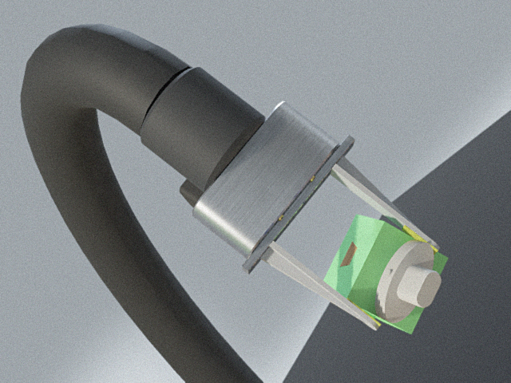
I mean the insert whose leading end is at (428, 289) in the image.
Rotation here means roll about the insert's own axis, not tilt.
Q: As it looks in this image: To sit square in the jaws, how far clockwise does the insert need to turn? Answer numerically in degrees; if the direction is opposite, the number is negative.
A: 14

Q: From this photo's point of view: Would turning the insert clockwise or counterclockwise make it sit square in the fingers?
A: Clockwise

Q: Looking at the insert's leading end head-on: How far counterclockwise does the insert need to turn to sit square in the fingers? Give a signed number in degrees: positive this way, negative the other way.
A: -14
